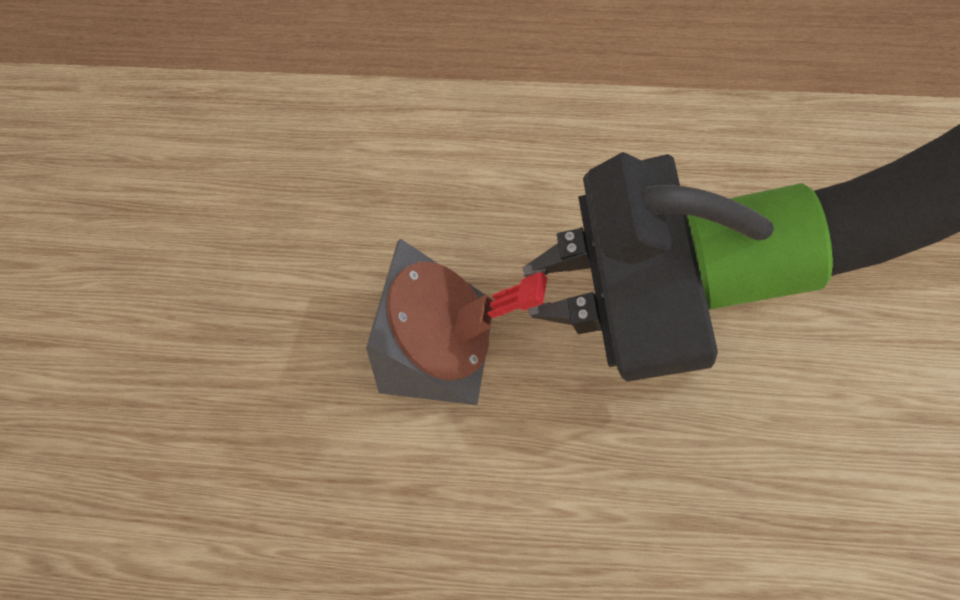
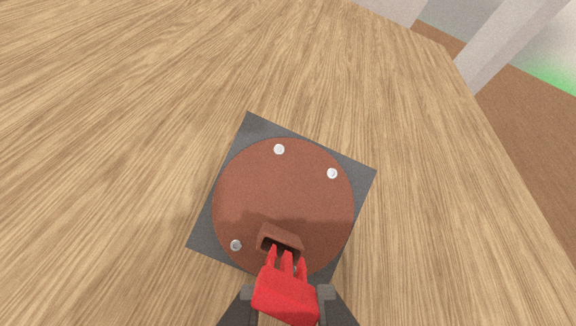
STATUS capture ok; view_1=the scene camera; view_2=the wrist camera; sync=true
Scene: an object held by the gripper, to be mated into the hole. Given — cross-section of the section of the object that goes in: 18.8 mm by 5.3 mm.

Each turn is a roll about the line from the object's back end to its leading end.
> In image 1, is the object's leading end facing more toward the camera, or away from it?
away
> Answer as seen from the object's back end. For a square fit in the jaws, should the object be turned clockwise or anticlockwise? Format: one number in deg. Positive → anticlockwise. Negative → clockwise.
+26
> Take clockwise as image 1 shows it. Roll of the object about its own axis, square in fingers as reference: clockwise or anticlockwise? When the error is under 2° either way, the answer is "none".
clockwise
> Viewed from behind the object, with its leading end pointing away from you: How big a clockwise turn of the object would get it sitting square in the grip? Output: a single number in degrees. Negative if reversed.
-26
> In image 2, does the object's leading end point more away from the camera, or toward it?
away
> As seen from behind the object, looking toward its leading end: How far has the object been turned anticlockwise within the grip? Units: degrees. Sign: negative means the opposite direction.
-26
